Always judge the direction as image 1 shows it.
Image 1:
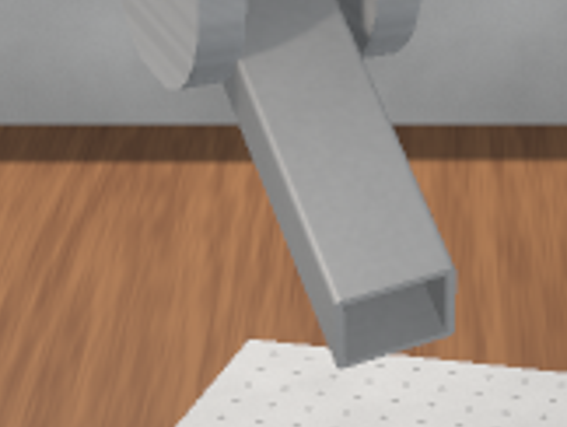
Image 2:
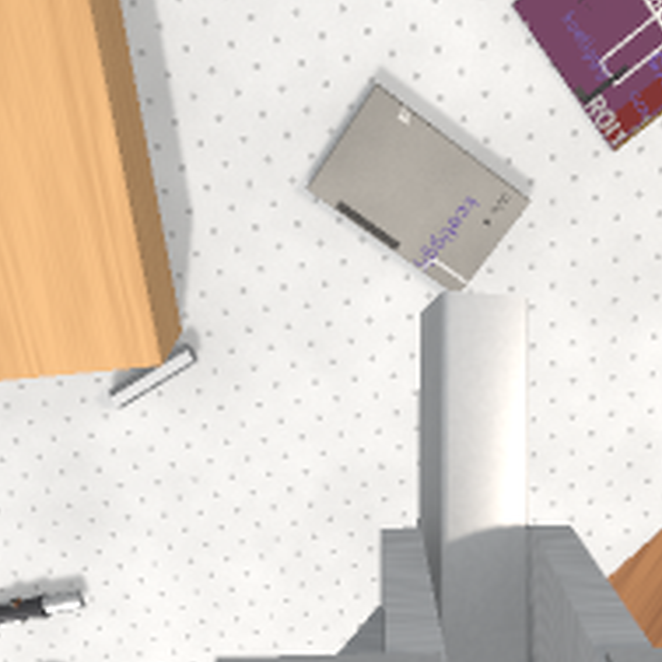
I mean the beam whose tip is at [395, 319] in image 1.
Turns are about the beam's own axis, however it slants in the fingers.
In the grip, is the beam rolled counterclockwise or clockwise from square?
counterclockwise

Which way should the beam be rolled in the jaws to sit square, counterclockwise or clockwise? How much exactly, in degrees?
clockwise, 12°
